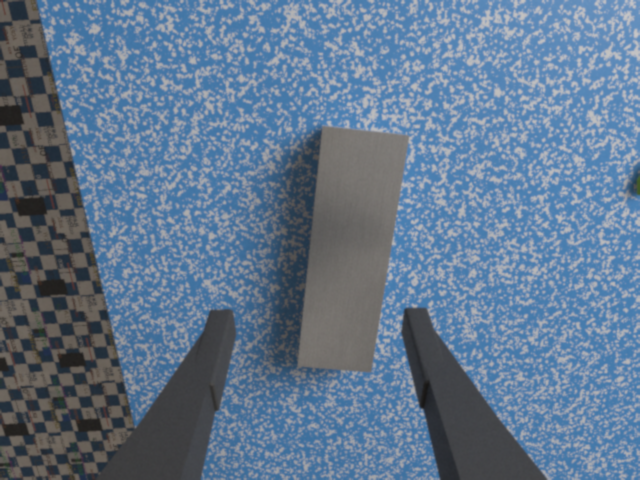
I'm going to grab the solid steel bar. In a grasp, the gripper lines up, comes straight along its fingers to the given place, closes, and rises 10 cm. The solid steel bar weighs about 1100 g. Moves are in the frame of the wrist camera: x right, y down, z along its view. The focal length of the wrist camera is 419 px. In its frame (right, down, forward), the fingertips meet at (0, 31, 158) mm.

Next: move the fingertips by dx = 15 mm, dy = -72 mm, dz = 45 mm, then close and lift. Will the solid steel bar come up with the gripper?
No

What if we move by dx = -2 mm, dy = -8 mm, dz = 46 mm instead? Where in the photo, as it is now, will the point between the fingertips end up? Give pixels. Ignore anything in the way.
(315, 286)

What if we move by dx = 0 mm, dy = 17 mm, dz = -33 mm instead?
(318, 400)
